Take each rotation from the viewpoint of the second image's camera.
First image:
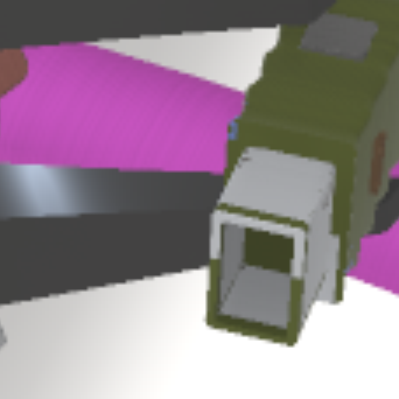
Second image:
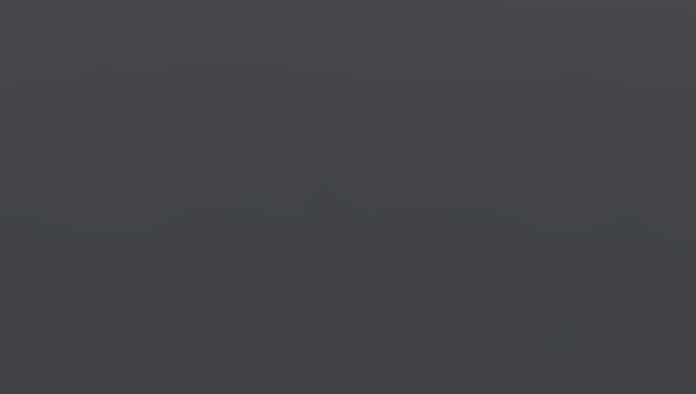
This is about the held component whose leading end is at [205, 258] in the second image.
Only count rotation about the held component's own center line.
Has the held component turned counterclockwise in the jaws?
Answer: Yes
